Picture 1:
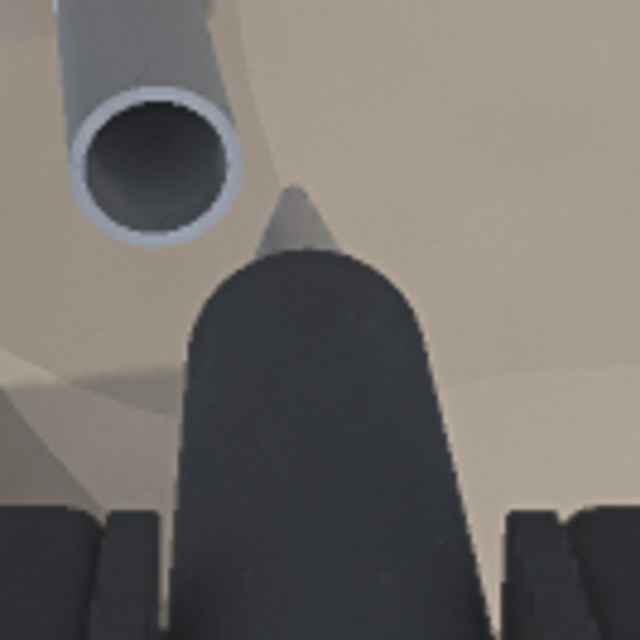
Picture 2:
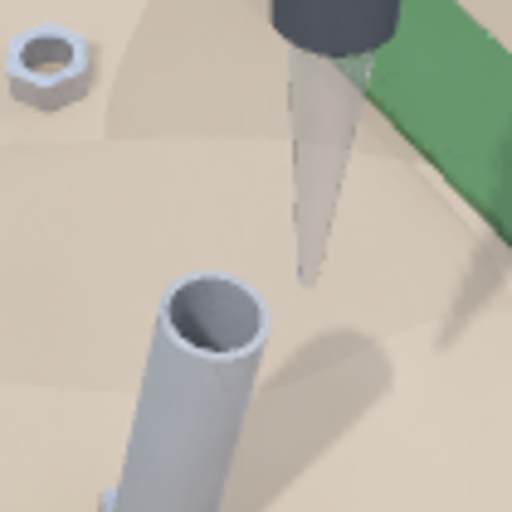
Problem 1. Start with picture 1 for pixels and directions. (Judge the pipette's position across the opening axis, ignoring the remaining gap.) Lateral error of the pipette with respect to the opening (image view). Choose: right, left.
Right

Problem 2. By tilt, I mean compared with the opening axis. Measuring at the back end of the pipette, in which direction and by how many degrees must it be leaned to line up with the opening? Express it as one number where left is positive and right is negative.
-4°

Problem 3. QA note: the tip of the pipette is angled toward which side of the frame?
Right

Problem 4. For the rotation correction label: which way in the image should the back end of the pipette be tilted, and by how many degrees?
Right, 4°

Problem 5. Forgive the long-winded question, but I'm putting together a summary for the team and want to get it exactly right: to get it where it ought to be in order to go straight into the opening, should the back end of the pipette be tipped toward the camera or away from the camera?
Away
